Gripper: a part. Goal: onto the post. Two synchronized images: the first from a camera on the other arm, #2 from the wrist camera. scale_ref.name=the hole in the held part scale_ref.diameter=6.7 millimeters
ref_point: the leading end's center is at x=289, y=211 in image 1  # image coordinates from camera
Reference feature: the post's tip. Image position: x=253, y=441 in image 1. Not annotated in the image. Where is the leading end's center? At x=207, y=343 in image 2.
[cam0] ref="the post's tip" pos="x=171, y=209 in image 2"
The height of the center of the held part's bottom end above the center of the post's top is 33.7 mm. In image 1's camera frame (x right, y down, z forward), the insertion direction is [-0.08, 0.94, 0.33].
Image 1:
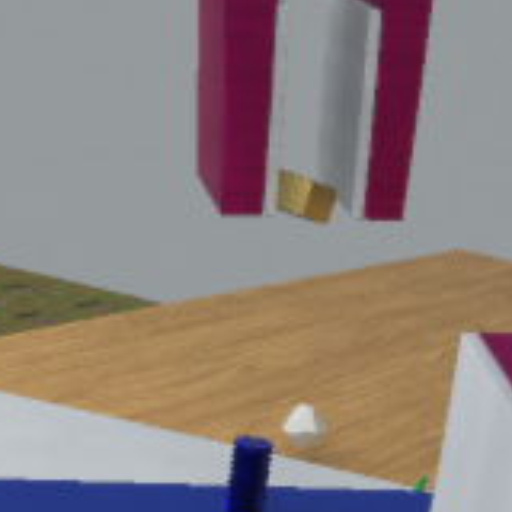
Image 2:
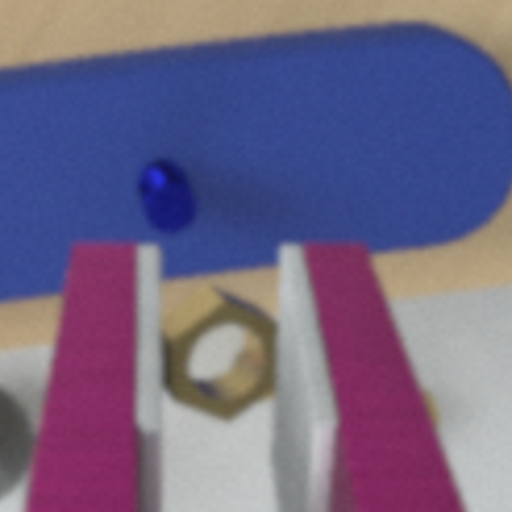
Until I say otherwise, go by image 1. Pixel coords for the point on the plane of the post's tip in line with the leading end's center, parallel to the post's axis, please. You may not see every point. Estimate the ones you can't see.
x=258, y=447

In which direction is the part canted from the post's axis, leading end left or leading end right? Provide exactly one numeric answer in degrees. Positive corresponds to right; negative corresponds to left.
-11.7

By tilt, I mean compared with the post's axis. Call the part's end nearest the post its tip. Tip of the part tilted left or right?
Left

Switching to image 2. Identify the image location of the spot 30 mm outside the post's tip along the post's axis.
x=201, y=302

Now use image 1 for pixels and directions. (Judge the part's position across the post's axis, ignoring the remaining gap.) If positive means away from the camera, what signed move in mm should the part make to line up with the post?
+2 mm

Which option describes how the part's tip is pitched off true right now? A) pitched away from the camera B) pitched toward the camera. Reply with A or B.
B

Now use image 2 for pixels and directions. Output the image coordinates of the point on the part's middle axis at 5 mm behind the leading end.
x=227, y=362

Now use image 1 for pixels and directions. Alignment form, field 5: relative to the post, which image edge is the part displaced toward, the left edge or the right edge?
Right edge

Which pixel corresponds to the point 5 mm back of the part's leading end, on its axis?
x=301, y=177

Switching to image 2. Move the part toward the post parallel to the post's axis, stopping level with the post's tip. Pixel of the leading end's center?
x=172, y=231

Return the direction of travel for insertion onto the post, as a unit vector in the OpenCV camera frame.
[-0.07, -0.39, 0.92]

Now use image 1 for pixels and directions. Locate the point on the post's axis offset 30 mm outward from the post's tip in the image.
x=281, y=235
